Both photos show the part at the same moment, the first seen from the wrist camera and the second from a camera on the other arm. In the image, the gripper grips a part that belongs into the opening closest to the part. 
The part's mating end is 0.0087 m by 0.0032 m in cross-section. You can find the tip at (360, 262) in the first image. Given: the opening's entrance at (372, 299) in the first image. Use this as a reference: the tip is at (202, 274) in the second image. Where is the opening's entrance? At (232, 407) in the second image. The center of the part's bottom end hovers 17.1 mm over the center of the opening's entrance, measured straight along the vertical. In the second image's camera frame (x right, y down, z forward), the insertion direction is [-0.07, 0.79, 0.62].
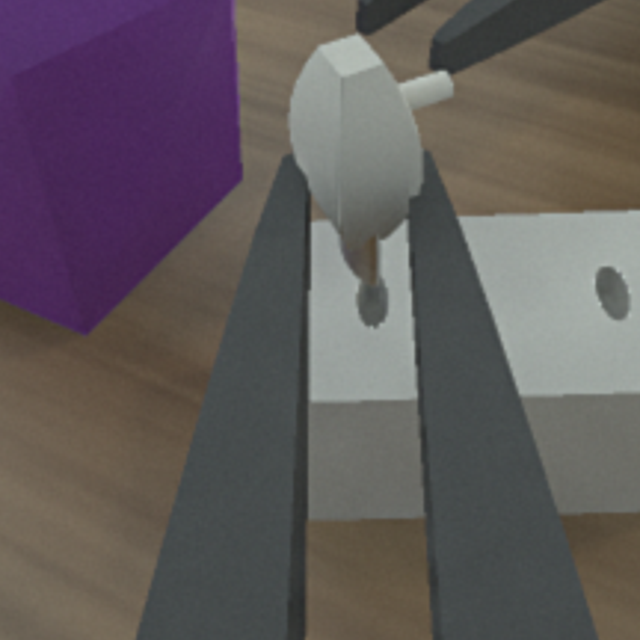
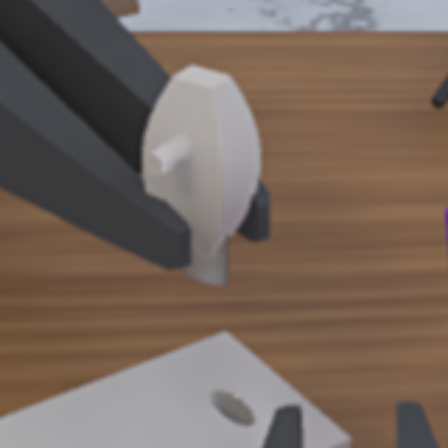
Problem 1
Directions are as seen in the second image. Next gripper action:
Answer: Twist the part 25.1° clockwise, as seen from its top. Move the part 0.45 cm to the right and 0.87 cm toward the viewer. Then push it straight in.
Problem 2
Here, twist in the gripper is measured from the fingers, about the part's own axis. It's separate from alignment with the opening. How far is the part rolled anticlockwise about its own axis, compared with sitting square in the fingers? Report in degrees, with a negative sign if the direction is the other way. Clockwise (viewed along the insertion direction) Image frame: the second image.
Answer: 25.1
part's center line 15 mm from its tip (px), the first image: (355, 164)
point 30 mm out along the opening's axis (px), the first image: (366, 122)
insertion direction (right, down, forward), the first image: [0.04, 0.77, 0.64]
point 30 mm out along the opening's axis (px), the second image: (235, 227)
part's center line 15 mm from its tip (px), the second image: (201, 180)
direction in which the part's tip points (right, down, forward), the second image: [-0.07, 0.79, 0.62]
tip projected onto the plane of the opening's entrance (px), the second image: (202, 370)
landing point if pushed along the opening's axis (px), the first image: (364, 358)
